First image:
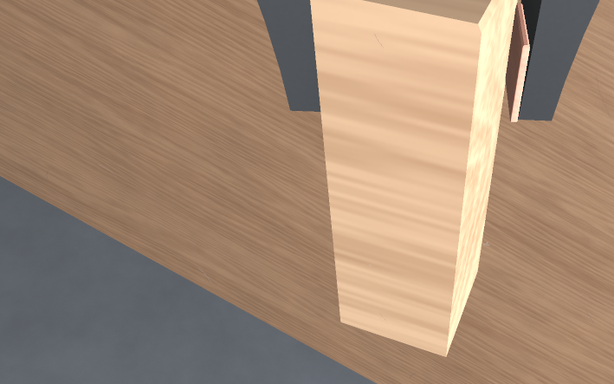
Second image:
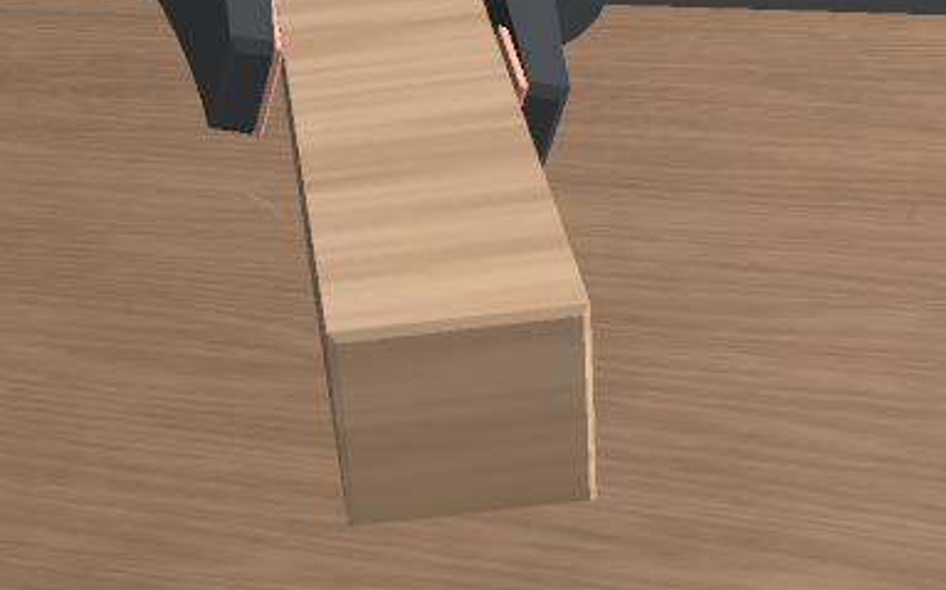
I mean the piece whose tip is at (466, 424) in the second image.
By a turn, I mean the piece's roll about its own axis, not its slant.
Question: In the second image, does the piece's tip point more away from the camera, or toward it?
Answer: Toward
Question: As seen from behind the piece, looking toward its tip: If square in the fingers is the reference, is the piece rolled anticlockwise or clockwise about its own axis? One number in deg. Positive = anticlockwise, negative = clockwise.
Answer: -18
